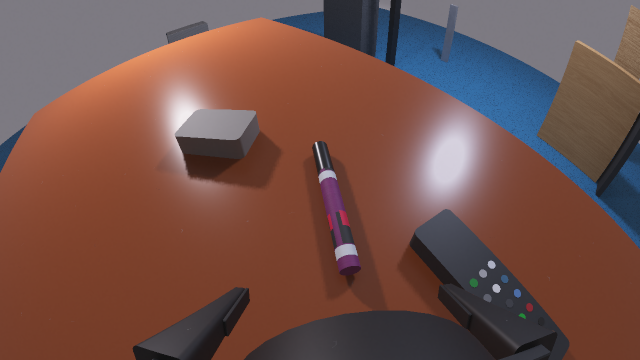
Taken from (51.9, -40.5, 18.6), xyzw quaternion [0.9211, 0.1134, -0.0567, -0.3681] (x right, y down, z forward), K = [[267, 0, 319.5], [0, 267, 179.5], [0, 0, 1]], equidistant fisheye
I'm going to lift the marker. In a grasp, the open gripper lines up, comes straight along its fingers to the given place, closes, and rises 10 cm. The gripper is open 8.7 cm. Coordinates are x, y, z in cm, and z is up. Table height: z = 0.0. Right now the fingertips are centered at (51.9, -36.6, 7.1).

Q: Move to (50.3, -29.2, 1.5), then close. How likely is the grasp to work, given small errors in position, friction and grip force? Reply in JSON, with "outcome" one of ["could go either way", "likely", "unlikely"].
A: {"outcome": "could go either way"}

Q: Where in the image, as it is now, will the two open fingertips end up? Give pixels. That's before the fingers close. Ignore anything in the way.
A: (284, 227) and (396, 226)

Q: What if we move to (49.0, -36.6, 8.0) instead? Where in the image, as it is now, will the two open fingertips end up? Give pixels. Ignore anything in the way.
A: (190, 267) and (383, 274)

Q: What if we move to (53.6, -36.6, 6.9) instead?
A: (285, 306) and (469, 295)
